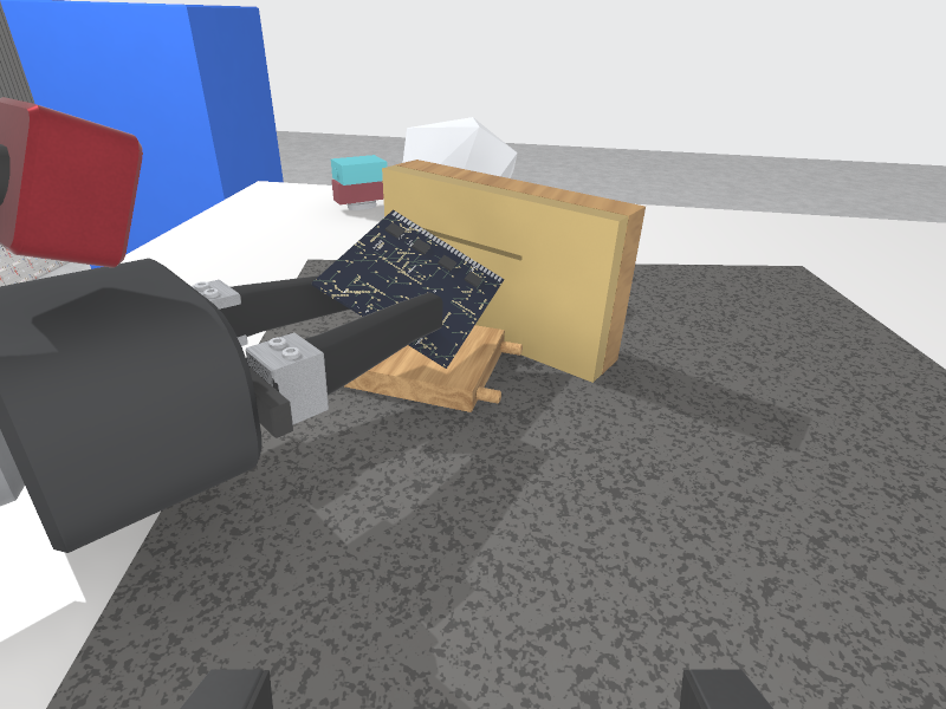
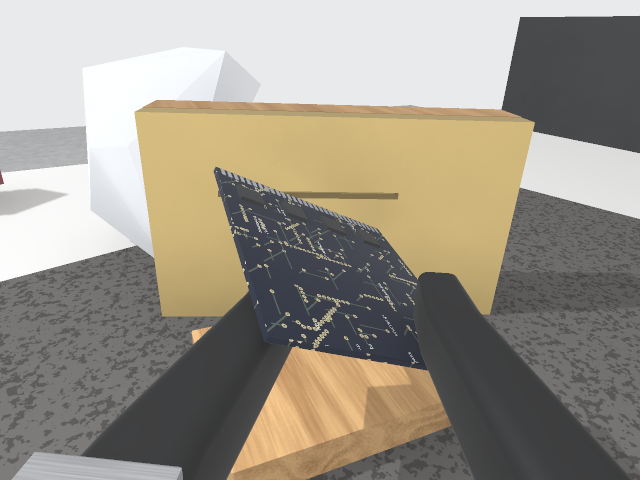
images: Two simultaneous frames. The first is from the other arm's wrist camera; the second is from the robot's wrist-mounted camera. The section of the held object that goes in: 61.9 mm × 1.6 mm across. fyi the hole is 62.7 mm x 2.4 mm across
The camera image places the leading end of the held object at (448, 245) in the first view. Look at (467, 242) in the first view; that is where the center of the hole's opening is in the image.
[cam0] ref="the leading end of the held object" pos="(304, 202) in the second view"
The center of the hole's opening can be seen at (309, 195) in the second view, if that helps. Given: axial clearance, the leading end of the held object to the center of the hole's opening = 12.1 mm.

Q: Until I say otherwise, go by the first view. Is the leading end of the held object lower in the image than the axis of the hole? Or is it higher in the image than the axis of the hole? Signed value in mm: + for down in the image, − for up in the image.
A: -2.4
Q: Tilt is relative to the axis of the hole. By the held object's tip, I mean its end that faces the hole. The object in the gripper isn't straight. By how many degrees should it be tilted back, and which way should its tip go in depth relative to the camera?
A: 8.5°, tip toward the camera
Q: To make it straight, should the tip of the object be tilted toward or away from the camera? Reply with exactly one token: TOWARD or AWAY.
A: TOWARD
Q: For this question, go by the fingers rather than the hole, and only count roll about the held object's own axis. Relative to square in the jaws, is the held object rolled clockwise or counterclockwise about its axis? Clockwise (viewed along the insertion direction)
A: Clockwise
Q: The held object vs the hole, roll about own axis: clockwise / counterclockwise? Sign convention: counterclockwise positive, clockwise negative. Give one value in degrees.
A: -27.4
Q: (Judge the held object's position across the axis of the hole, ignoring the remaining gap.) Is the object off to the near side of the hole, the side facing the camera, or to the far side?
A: far
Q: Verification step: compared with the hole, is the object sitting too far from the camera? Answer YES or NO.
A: YES
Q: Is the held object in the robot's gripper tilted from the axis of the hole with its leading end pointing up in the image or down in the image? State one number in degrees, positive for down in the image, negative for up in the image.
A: -15.5
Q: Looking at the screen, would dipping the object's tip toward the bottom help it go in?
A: Yes
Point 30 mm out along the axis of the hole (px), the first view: (427, 260)
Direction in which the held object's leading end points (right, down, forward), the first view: [0.37, -0.60, 0.71]
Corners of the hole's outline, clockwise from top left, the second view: (218, 190), (397, 192), (397, 199), (219, 197)
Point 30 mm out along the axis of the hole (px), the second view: (313, 229)
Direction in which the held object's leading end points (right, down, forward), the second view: [-0.31, -0.54, 0.78]
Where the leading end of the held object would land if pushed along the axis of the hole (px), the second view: (303, 190)
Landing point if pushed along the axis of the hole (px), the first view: (464, 239)
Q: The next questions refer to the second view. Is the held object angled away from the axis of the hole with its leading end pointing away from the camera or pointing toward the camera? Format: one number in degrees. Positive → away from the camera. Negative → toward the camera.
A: -11.2
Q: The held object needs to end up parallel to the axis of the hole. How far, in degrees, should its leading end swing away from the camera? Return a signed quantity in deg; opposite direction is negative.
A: 11.2
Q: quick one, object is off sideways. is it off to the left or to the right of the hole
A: to the left
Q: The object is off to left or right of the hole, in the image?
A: Left
